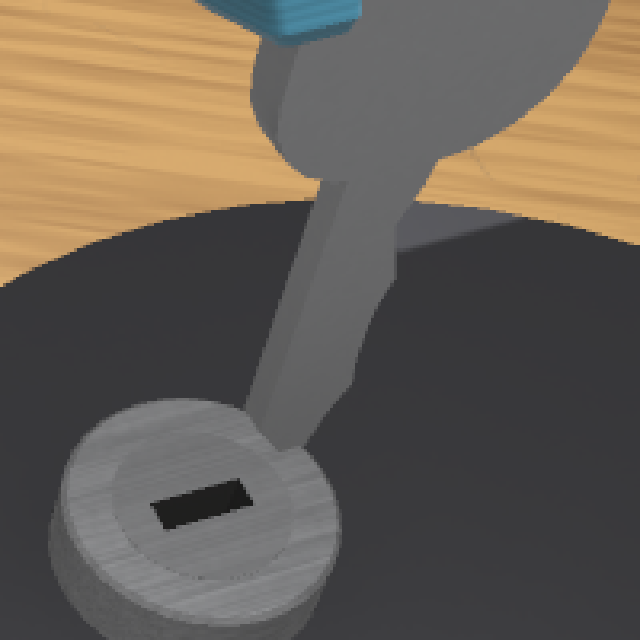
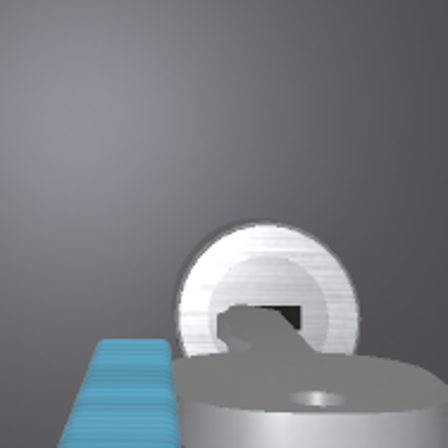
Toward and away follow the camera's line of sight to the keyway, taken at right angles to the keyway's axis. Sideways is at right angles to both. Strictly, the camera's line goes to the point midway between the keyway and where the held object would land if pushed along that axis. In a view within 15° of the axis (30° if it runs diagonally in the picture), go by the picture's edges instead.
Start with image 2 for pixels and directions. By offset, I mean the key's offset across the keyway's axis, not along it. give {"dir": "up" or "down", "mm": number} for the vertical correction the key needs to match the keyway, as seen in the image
{"dir": "down", "mm": 1.2}
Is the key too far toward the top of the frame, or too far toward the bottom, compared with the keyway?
Too far toward the top
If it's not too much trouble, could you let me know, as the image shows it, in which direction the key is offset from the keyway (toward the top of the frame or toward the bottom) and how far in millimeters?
Toward the top of the frame, 1.2 mm
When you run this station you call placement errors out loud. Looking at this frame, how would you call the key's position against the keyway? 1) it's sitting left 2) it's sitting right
1
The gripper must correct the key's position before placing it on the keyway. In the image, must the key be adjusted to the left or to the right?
To the right
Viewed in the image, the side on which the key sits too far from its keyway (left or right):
Left
